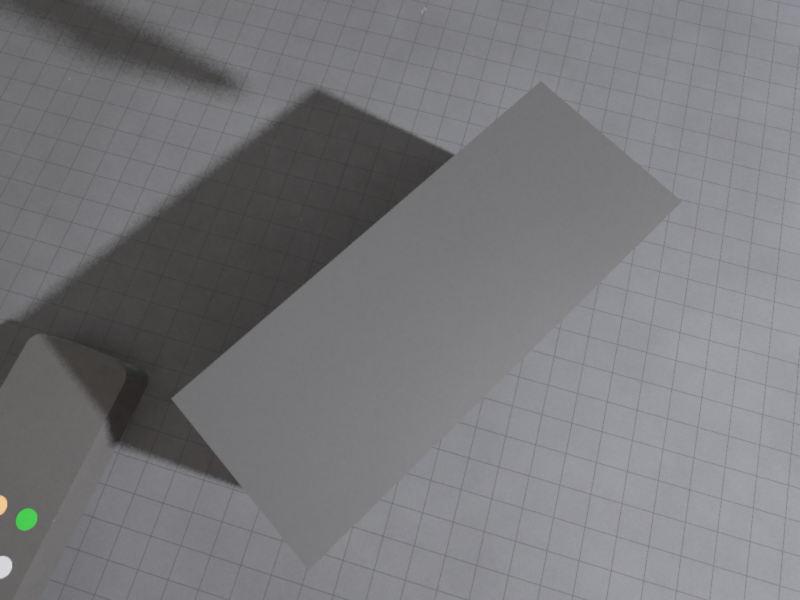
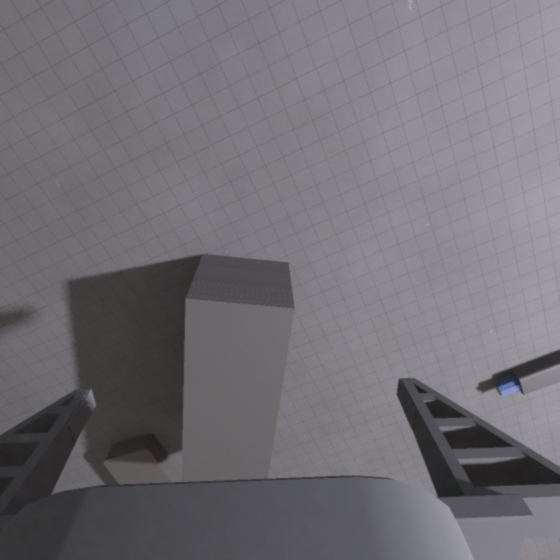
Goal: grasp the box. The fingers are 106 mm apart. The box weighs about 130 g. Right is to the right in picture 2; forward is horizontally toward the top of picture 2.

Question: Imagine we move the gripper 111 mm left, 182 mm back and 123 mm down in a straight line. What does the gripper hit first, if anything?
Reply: The box
